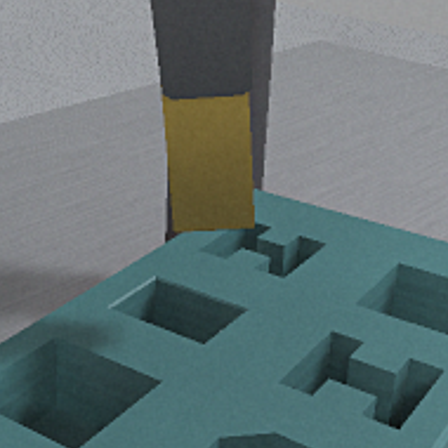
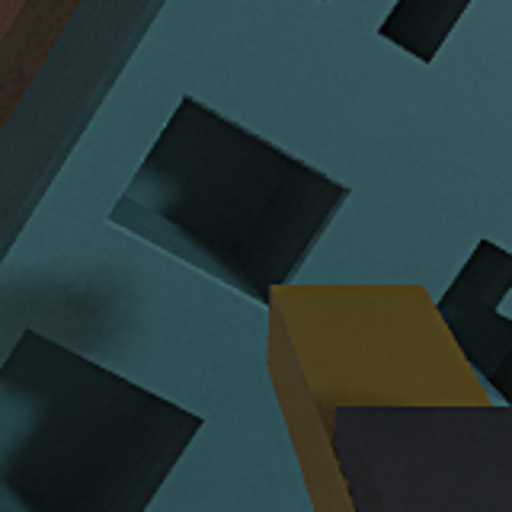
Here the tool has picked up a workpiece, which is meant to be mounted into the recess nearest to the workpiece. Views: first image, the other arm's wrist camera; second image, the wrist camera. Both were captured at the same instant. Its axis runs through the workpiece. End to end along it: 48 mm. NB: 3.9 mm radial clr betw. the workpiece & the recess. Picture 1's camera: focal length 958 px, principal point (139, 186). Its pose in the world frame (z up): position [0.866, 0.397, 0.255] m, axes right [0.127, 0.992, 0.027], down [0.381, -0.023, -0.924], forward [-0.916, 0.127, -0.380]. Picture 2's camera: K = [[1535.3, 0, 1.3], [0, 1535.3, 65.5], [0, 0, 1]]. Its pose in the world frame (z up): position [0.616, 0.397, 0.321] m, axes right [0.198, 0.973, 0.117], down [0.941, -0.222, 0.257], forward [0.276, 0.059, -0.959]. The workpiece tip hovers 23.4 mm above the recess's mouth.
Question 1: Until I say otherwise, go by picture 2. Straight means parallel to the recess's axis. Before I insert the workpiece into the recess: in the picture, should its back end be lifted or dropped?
Lifted
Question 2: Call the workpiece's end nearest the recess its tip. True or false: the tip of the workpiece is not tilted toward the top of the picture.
False
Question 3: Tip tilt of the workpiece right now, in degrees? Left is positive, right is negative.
-7°
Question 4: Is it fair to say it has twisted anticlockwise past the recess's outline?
Yes
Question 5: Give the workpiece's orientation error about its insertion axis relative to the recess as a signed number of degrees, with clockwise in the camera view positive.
-31°
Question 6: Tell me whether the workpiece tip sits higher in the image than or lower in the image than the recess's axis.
lower
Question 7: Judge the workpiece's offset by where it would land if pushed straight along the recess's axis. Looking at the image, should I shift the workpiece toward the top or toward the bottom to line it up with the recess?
Shift it toward the top of the image.
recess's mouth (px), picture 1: (177, 307)
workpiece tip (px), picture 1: (214, 220)
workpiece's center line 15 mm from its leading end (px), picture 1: (209, 152)
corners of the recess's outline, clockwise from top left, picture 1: (109, 306), (155, 277), (245, 309), (203, 342)
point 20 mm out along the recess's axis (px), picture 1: (181, 223)
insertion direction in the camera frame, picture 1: [-0.03, 0.92, 0.38]
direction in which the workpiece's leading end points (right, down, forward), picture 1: [0.09, 0.90, 0.42]
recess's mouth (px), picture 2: (227, 205)
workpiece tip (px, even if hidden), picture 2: (342, 322)
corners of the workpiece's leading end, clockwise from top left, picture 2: (275, 286), (416, 286), (409, 358), (270, 358)
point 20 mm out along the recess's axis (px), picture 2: (276, 269)
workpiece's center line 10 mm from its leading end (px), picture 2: (363, 369)
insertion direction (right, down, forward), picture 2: [-0.12, -0.26, 0.96]
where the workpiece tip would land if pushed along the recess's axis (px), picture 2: (279, 242)
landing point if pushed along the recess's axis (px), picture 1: (208, 321)
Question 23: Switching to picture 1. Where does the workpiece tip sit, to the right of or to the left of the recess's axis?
right
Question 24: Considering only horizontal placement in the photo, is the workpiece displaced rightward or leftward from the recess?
It's displaced rightward.
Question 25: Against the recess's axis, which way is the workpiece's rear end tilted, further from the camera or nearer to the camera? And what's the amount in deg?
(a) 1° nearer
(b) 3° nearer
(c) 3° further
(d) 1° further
b
